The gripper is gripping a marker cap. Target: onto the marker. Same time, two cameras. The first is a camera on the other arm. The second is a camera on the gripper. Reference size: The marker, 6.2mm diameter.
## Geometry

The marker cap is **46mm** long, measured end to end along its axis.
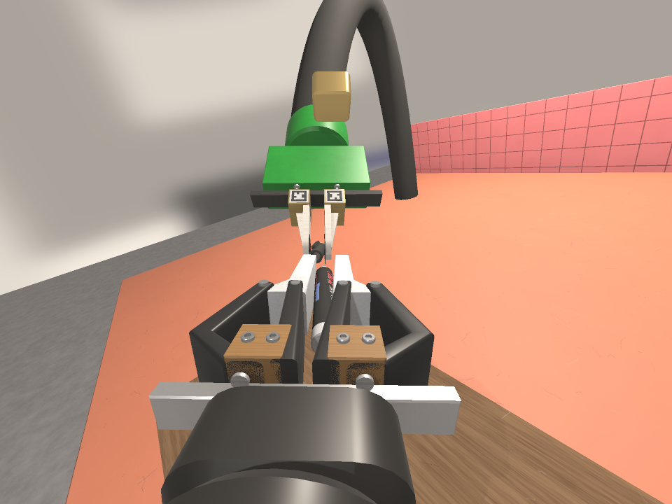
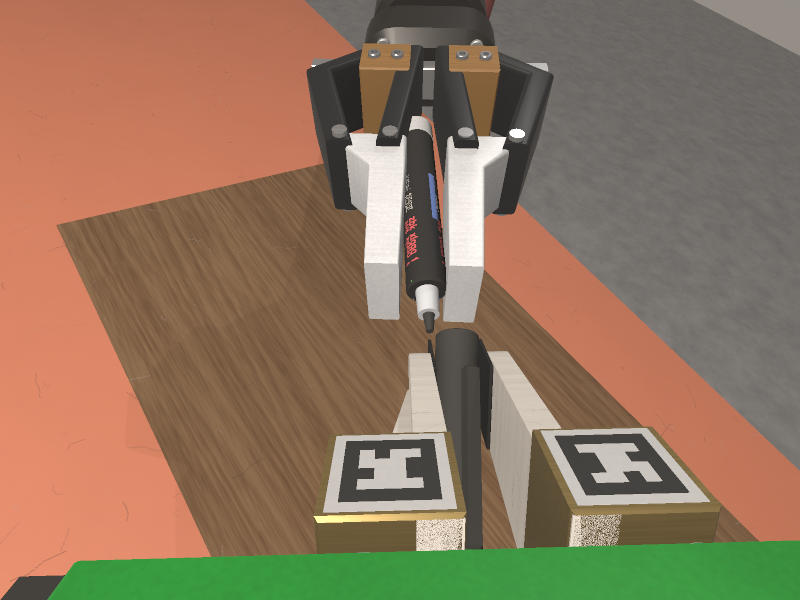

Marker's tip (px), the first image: (323, 267)
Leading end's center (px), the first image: (315, 256)
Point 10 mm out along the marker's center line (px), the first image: (323, 262)
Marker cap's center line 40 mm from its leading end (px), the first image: (320, 249)
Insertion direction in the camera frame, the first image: [0.05, 0.32, -0.94]
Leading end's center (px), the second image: (457, 336)
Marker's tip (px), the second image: (429, 331)
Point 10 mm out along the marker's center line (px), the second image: (432, 366)
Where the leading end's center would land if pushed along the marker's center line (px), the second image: (455, 317)
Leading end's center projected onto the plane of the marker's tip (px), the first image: (315, 259)

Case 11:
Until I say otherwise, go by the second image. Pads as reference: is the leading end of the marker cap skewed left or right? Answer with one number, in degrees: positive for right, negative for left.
4

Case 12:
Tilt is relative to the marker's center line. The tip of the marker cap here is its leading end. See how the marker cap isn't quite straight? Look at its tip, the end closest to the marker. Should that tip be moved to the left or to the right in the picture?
Left

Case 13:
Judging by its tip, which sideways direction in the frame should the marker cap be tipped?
Left

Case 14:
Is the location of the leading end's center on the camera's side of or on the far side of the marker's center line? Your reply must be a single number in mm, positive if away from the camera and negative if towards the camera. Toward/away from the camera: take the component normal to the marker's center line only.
-5.2

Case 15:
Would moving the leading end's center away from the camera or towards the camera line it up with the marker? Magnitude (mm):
Away, 5.2 mm

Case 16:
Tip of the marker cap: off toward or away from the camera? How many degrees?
Toward, 10°

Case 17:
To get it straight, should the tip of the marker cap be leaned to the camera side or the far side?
Lean it 10° to the far side.
